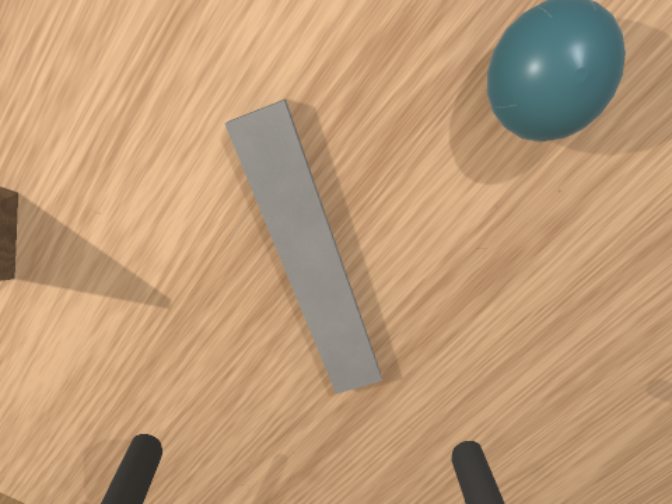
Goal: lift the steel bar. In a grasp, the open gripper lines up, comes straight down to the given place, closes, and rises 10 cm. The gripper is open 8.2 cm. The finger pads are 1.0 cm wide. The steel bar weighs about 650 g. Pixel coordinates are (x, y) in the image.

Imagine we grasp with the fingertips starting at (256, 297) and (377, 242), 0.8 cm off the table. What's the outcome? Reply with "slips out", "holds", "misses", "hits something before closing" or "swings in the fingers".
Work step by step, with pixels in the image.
Way in: clear.
The fingers overlap it by 0.6 cm from their tips.
Width at the pads: 3.2 cm
Once gripped, the pads press on it about 5° from head-on.
Weight: about 650 g
Center of mass: (314, 265), 0.3 cm horizontally from the middle of where it's gripped
The pads can hold that.
Answer: holds
